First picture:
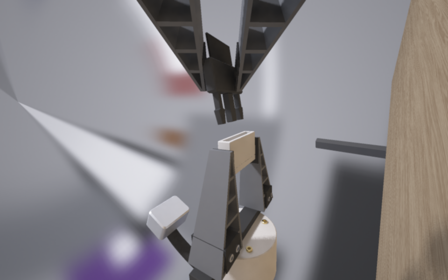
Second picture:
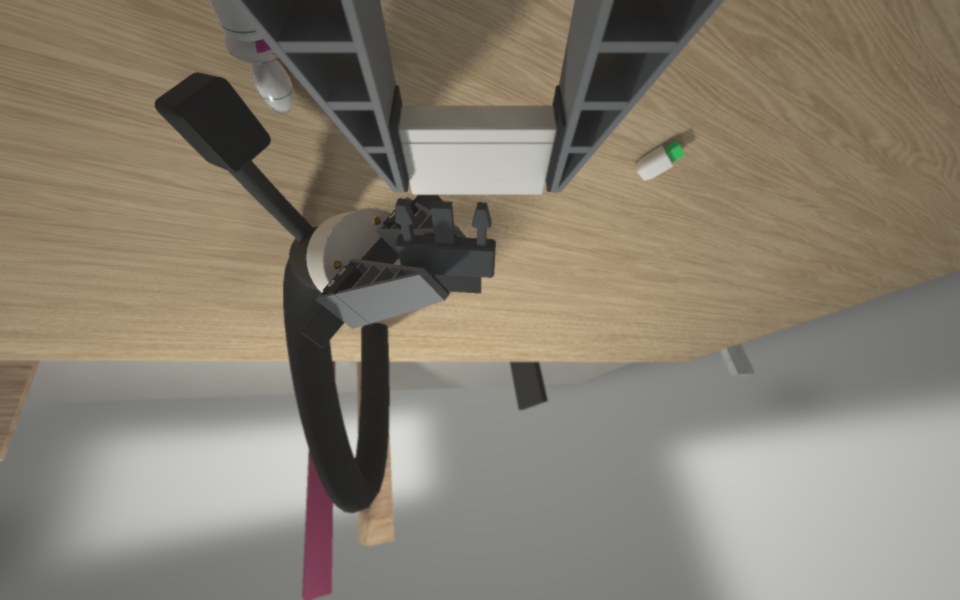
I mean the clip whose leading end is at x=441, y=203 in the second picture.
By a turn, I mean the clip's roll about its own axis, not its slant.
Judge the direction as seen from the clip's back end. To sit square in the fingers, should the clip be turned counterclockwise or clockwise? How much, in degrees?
counterclockwise, 29 deg
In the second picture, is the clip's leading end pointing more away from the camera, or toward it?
toward
